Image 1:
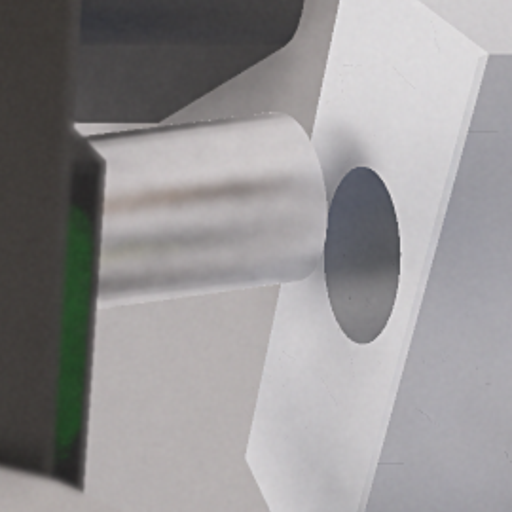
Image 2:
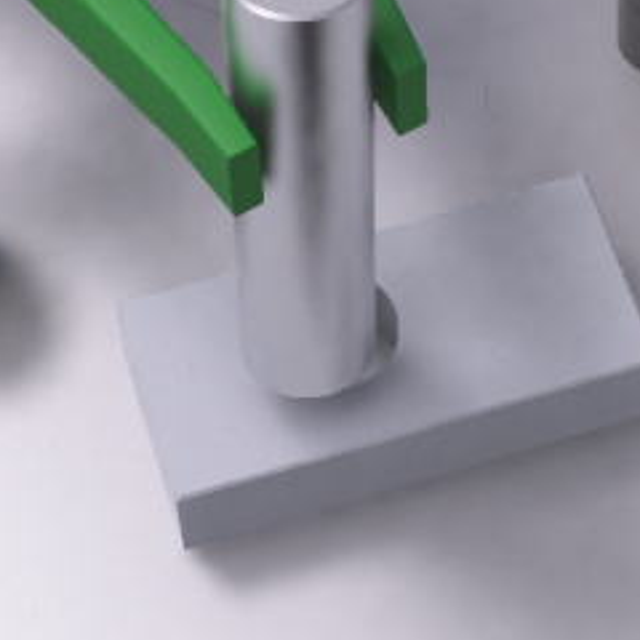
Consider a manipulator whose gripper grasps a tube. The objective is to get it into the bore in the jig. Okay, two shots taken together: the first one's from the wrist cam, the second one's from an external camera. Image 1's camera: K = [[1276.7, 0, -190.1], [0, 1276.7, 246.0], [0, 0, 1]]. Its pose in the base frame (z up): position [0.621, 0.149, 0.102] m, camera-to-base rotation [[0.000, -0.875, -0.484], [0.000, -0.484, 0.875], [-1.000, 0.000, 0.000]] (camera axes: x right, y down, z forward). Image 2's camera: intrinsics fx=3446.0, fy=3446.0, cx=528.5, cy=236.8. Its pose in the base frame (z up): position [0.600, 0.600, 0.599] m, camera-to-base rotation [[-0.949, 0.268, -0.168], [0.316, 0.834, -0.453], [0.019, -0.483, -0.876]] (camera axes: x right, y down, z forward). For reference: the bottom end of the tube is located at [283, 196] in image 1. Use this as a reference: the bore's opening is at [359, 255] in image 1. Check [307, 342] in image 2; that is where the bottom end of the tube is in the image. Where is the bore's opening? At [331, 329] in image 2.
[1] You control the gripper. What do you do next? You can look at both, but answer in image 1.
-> Tilt the tube's rear end 7° up in the image and 6° away from the camera, pivoting on its leading end. Shift the tube 8.5 mm down in the image and 2.8 mm towards the camera. Then push it straight in.
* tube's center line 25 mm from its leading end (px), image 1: [118, 218]
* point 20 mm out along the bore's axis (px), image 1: [220, 255]
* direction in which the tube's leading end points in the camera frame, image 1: [0.99, -0.13, 0.10]
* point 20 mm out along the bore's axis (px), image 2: [327, 278]
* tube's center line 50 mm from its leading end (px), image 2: [302, 171]
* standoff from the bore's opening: 10.0 mm
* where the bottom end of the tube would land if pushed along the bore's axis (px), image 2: [309, 367]
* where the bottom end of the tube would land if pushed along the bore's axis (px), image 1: [351, 196]
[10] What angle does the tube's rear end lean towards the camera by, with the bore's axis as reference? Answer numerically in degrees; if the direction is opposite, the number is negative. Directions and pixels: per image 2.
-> -9
